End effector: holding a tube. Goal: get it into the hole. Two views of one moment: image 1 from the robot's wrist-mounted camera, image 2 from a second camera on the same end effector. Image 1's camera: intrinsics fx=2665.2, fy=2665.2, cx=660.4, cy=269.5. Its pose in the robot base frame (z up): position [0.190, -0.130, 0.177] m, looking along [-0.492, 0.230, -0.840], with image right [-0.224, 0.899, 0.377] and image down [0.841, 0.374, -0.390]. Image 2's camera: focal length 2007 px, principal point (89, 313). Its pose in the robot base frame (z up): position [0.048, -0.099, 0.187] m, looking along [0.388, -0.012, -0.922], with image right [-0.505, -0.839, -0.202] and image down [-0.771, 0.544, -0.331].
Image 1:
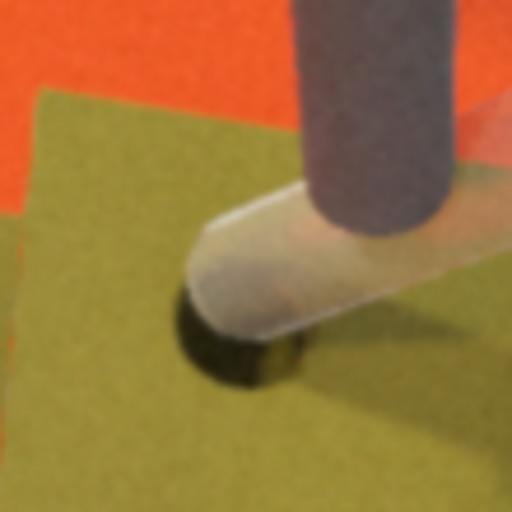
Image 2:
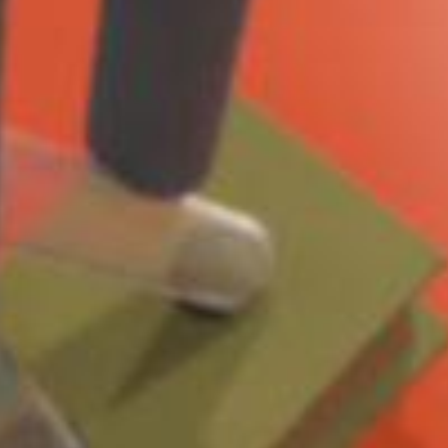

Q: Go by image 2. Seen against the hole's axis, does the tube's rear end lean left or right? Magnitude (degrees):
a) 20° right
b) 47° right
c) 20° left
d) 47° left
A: c
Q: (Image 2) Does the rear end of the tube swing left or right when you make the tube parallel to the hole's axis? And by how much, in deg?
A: Right, 20°
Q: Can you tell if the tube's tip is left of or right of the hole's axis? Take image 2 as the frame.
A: Right
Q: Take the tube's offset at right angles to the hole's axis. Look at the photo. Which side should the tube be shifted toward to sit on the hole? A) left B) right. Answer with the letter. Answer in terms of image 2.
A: A
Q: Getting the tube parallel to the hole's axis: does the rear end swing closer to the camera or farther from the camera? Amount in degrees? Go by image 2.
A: Farther, 5°
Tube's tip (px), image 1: (237, 281)
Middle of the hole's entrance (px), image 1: (245, 324)
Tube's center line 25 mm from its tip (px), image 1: (483, 181)
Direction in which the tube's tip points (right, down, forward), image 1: [-0.67, 0.23, 0.70]
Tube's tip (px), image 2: (234, 263)
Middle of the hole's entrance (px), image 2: (215, 272)
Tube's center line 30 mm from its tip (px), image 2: (64, 208)
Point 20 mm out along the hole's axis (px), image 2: (179, 185)
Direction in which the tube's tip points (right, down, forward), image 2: [0.49, 0.11, 0.87]
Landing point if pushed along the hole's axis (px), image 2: (238, 274)
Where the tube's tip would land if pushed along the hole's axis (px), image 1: (227, 297)
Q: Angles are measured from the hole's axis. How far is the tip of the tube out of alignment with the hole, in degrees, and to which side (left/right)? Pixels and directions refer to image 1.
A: 20 degrees, left
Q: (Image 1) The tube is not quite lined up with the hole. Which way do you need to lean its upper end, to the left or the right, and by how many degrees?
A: To the left, 20°
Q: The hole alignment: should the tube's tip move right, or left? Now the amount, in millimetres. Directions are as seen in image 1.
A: Right, 1.3 mm
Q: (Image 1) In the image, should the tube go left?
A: No
